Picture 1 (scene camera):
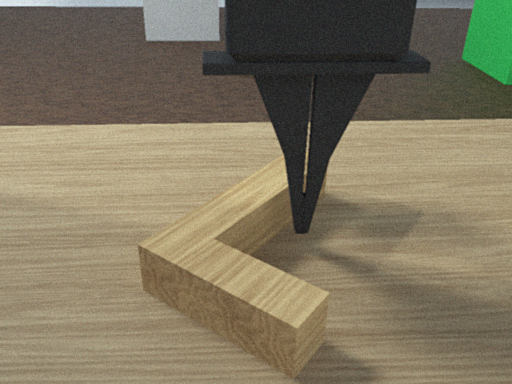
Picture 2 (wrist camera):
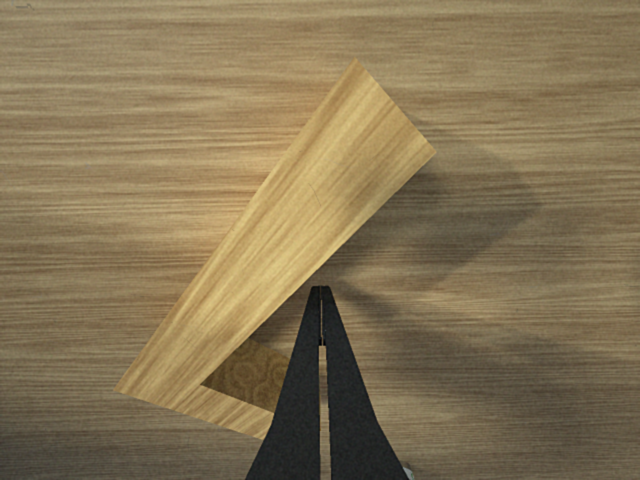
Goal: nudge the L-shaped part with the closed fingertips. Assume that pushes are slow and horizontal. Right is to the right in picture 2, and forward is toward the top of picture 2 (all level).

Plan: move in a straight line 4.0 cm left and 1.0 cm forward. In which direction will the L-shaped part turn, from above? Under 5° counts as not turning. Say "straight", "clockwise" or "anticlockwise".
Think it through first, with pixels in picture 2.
The push goes from (320, 288) to (226, 272).
In picture 2, it goes mostly left.
The center of mass is at (247, 321). Projected to the push's height, it's at (250, 311).
The push's line passes above the center of mass.
Pushing left, above the center of mass, turns it counterclockwise.
Answer: anticlockwise
